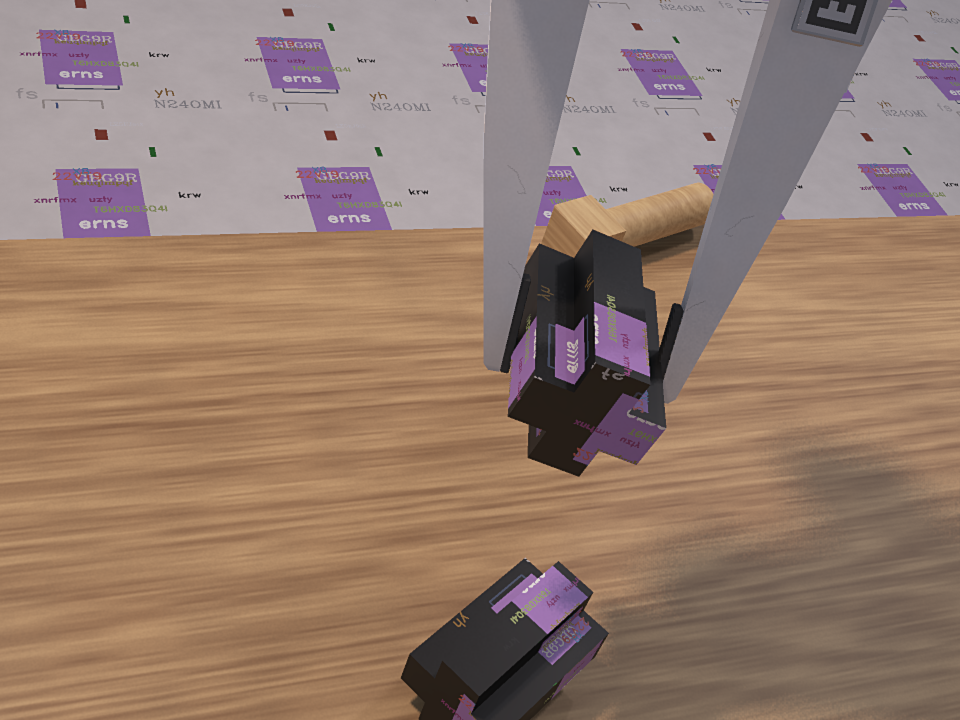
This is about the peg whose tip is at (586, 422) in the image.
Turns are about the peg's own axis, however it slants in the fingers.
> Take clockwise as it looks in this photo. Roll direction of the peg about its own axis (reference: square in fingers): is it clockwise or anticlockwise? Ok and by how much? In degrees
Clockwise, 13 deg

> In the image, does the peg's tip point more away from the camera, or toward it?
Toward

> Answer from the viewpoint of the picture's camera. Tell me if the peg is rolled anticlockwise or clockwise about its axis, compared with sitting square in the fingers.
Clockwise
